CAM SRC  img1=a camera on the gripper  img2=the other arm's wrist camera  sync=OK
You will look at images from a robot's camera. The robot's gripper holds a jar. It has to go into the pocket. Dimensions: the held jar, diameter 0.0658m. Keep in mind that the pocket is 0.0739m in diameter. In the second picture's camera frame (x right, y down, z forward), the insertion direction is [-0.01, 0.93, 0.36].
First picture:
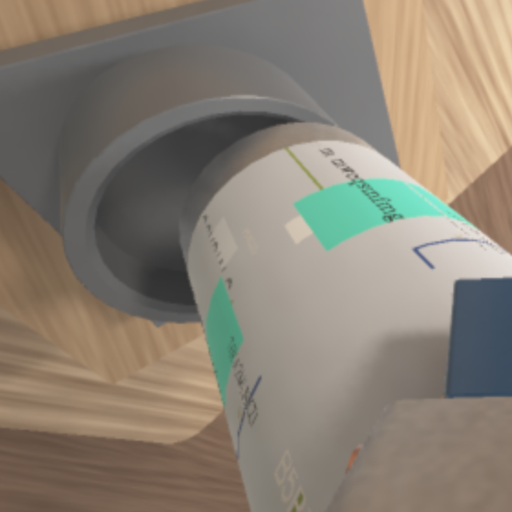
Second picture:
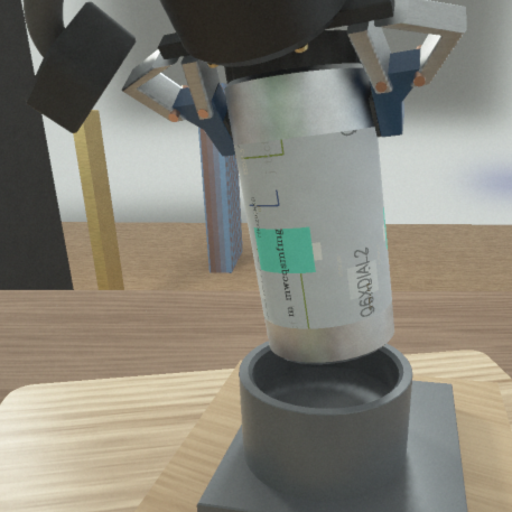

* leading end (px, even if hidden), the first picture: [298, 216]
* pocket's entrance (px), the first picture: [244, 221]
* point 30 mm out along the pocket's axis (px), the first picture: [273, 280]
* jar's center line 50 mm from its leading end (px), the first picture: [361, 306]
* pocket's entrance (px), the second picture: [325, 365]
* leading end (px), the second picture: [332, 337]
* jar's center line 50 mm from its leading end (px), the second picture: [319, 244]
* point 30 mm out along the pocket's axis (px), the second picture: [326, 310]
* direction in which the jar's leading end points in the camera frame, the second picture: [0.12, 0.94, 0.33]
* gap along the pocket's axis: 8.9 mm
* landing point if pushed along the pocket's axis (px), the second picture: [331, 352]
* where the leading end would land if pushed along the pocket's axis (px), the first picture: [288, 202]

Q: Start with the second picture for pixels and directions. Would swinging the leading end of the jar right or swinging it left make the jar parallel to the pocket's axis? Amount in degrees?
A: left, 8°

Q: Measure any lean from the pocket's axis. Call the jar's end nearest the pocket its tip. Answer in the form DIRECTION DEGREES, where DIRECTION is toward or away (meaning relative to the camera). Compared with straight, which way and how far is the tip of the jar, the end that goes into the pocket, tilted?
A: toward 2

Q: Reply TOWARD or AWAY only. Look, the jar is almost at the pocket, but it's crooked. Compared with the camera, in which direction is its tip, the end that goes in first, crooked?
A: TOWARD

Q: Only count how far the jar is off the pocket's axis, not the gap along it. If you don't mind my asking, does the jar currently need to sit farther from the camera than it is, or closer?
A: closer

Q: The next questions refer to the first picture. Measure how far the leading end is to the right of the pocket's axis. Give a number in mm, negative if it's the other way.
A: 14.8

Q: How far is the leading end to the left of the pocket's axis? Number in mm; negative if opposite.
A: -14.8
